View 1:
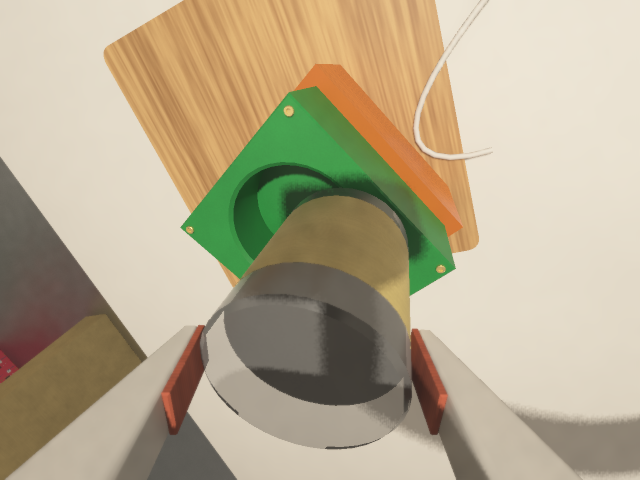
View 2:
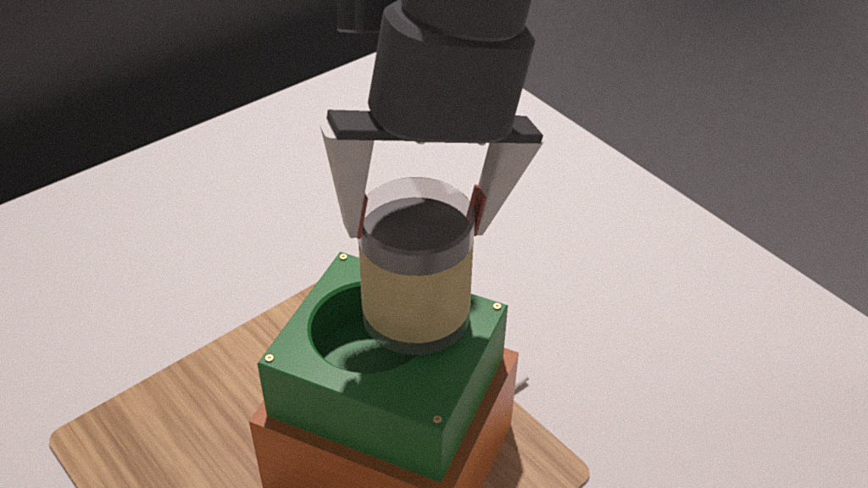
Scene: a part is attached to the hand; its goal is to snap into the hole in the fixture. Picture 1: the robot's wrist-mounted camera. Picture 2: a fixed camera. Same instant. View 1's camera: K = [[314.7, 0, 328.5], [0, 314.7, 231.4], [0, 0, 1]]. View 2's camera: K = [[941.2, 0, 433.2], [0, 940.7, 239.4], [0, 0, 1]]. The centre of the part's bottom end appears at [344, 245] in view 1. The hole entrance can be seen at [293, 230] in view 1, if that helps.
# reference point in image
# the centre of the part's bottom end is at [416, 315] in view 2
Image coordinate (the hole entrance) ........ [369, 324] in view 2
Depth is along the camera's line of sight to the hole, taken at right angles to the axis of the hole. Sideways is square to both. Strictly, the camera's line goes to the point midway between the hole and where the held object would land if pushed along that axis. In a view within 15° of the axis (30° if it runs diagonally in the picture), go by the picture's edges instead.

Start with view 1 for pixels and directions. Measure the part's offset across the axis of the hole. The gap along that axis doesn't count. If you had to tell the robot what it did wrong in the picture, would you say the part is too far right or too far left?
I'd say it's too far right.

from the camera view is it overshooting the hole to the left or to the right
to the right
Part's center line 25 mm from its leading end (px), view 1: [336, 271]
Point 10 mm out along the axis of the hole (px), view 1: [287, 239]
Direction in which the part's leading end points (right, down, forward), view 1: [0.21, -0.46, 0.87]
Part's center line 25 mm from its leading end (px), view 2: [416, 287]
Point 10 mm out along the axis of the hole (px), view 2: [368, 313]
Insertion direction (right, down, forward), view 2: [-0.01, 0.73, 0.68]
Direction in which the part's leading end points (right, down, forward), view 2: [-0.01, 0.73, 0.68]
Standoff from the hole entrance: 2 mm
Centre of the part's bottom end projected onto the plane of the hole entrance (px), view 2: [416, 317]
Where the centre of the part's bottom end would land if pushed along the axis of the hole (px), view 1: [345, 243]

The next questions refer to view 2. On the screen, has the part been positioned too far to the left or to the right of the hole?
It has been positioned too far to the right.

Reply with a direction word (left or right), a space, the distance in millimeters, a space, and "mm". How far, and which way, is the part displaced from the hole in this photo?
right 29 mm
